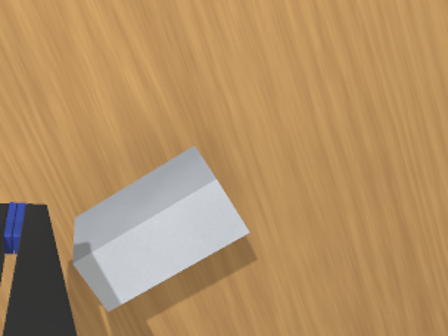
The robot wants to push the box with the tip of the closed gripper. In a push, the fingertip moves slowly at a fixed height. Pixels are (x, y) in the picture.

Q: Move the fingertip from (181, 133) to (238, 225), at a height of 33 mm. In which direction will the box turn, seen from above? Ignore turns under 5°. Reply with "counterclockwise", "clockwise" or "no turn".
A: clockwise
